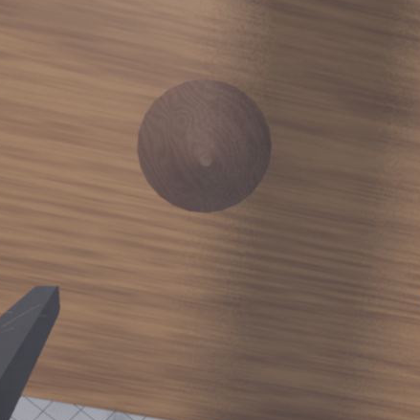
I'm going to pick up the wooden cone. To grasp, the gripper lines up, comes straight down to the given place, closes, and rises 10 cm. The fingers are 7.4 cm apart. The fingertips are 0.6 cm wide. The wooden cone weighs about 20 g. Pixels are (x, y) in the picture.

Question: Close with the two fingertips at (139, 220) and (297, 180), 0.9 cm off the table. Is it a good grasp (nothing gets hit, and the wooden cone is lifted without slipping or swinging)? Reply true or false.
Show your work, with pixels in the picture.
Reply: Way in: clear.
The fingers overlap it by 0.2 cm from their tips.
They only catch its edge, so the first finger pushes it aside.
Answer: false
